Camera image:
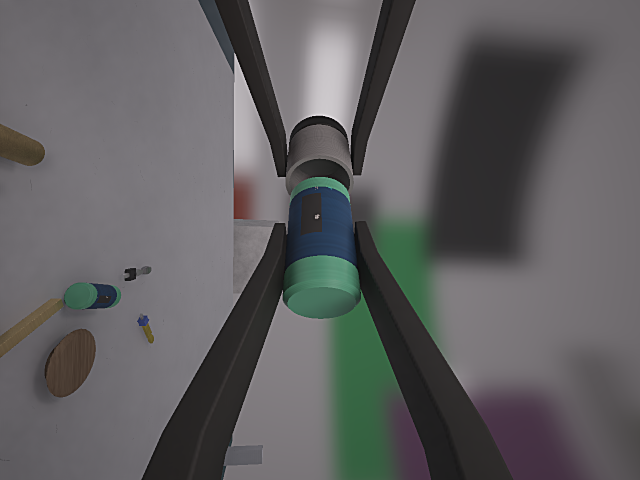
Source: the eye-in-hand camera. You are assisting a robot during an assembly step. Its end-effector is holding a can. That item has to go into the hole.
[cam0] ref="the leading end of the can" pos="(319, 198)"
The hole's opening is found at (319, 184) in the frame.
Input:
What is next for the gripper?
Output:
It's lined up and straight, so push it straight in.
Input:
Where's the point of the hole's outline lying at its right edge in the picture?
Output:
(349, 184)
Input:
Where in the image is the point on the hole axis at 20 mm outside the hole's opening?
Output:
(320, 212)
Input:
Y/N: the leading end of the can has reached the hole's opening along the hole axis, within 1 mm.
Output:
no
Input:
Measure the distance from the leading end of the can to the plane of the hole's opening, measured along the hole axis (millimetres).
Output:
10
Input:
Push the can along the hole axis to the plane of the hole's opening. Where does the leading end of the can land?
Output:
(319, 184)
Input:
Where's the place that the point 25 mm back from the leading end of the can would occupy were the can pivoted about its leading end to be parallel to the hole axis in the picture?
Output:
(320, 236)
